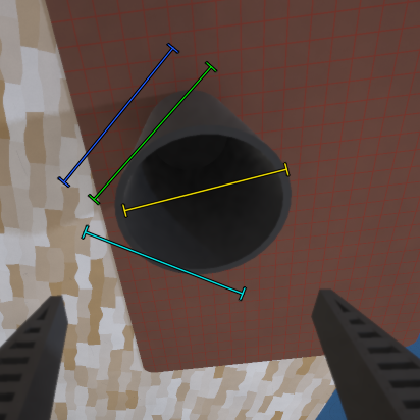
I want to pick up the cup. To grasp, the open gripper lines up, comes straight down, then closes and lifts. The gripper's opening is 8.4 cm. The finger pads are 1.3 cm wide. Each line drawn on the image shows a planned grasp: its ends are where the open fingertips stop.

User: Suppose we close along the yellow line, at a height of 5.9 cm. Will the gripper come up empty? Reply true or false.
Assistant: false
